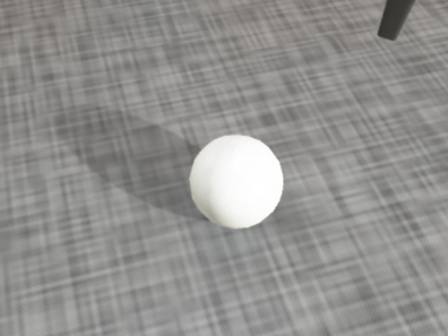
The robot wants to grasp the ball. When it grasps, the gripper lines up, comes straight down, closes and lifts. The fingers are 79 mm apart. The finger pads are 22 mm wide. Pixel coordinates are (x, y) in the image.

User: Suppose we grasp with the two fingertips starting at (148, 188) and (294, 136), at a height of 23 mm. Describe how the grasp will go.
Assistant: It's held firmly, and lifts cleanly.
